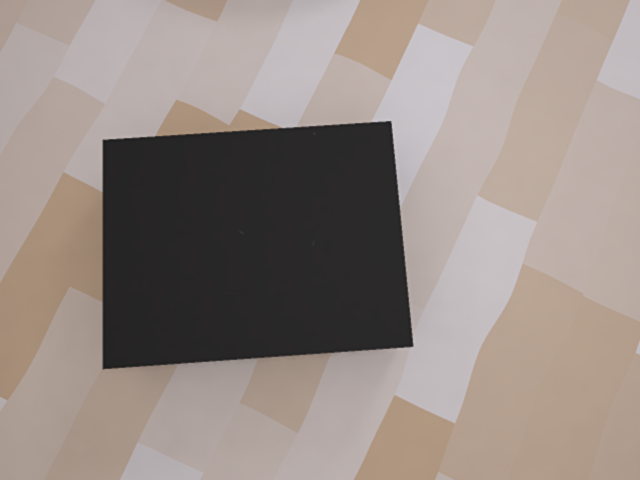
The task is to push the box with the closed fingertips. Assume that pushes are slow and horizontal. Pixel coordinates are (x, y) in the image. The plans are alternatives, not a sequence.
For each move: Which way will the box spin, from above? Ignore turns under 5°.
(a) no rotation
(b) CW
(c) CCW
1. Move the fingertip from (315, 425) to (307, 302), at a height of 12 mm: c
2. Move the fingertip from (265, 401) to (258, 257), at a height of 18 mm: a
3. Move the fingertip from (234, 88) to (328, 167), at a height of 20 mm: b
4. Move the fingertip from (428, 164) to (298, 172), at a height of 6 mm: c
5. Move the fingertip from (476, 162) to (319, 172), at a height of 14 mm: c
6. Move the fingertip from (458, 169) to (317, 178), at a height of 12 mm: c
